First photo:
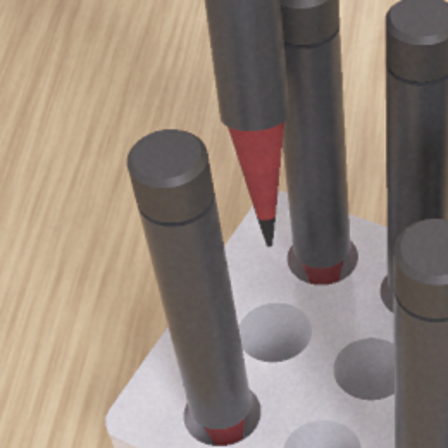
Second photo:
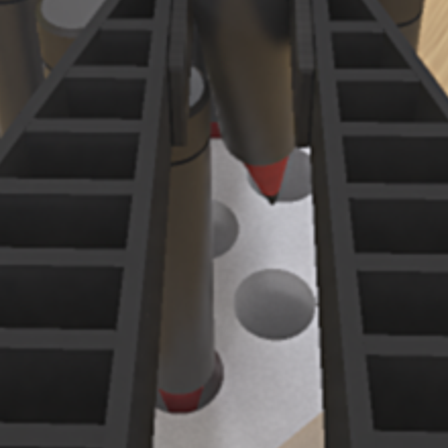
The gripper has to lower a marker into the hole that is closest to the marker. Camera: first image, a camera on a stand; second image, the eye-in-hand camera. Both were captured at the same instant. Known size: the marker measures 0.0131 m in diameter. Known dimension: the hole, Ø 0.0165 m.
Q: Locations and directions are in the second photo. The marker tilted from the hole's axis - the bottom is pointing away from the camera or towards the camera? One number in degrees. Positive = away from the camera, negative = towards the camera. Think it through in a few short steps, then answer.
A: If it were straight, the marker would be seen about 39° from end-on
It's seen about 24° from end-on
Its top leans 39 - 24 = 15° towards the camera, so its bottom points away from the camera
Answer: 15
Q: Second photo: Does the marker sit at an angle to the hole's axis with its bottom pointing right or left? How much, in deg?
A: 4° right
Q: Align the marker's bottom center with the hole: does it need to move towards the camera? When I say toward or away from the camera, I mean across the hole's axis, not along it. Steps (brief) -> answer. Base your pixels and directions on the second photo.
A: The second photo: bottom at (272, 201), hole at (274, 303)
The first photo: bottom at (269, 245), hole at (274, 332)
Let g be the gap along the axis, d the offset away from the second photo's camera, and s the offset to the right in the second photo
s ≈ -1.1 mm
In the second photo it looks 17.7 mm out along the axis: 0.56 g + 0.83 d = 17.7
In the first photo it looks 17.3 mm out along the axis: 0.61 g - 0.77 d - 0.17 s = 17.3
Solving: g = 29.7 mm, d = 1.3 mm
Answer: yes
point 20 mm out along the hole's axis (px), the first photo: (266, 273)
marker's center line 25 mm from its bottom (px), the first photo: (257, 132)
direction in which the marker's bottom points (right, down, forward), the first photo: [0.05, 0.76, 0.65]
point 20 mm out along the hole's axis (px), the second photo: (277, 240)
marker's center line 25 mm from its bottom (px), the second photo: (262, 139)
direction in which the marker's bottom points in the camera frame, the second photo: [0.11, 0.60, 0.79]
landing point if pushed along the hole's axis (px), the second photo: (269, 298)
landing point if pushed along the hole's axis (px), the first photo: (281, 334)
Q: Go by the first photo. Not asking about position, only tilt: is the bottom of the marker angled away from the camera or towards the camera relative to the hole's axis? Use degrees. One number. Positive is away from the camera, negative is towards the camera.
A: -16
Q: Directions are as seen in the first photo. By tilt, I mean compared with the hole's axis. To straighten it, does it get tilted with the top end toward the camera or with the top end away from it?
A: Top toward
